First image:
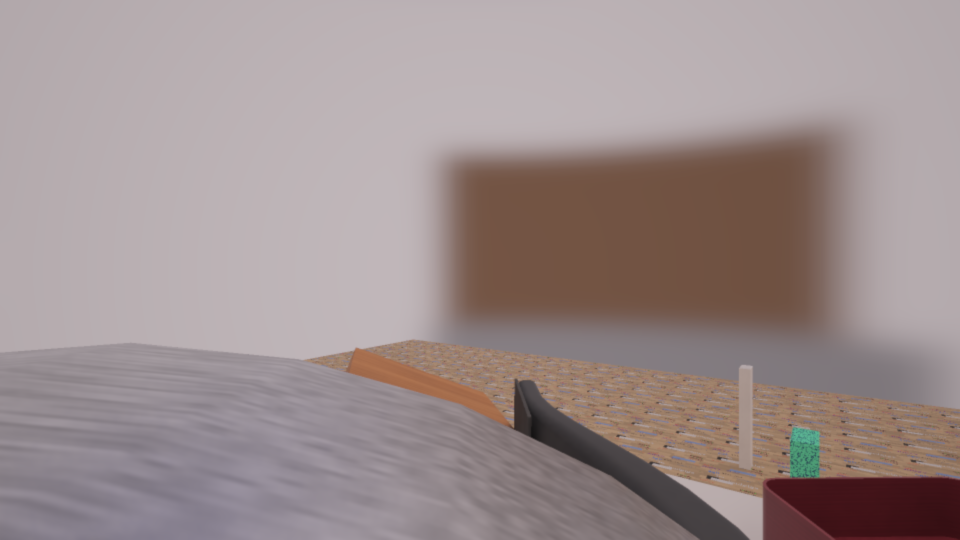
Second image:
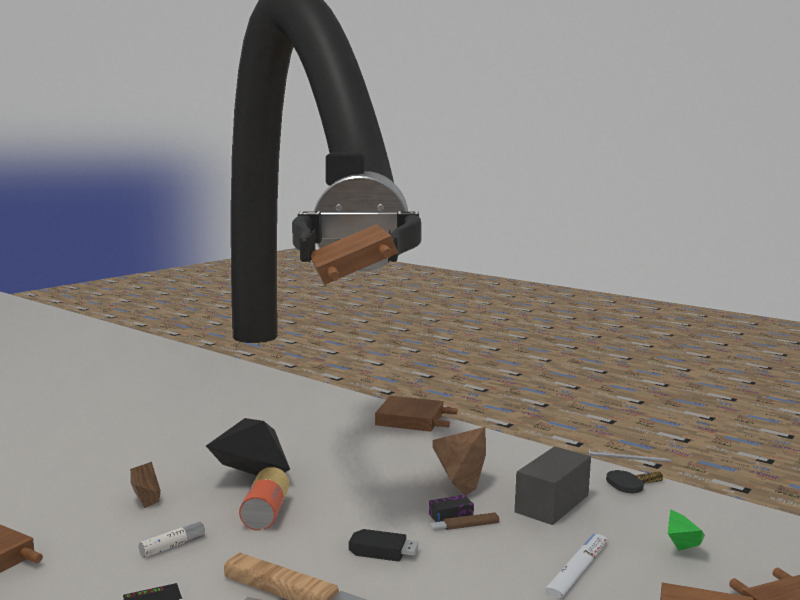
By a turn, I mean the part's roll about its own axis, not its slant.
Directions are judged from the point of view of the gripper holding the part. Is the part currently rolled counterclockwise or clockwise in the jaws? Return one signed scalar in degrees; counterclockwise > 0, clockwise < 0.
-21
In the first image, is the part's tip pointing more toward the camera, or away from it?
Away
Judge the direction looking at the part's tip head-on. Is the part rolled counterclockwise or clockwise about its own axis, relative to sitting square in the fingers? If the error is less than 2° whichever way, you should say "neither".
Counterclockwise
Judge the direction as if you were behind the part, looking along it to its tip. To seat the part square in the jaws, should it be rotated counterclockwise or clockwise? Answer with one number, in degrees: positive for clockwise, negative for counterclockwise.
-21
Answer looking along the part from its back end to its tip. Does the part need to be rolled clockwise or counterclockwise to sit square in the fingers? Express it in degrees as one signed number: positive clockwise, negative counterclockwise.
-21
